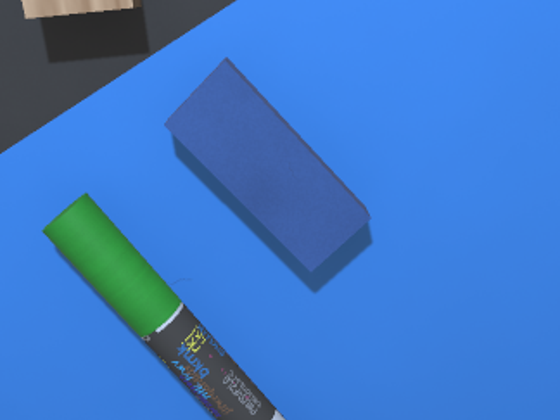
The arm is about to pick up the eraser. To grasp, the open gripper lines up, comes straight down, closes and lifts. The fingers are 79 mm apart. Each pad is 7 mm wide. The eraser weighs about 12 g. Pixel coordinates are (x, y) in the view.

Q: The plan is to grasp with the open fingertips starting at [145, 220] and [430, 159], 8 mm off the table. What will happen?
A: It's held firmly, and lifts cleanly.
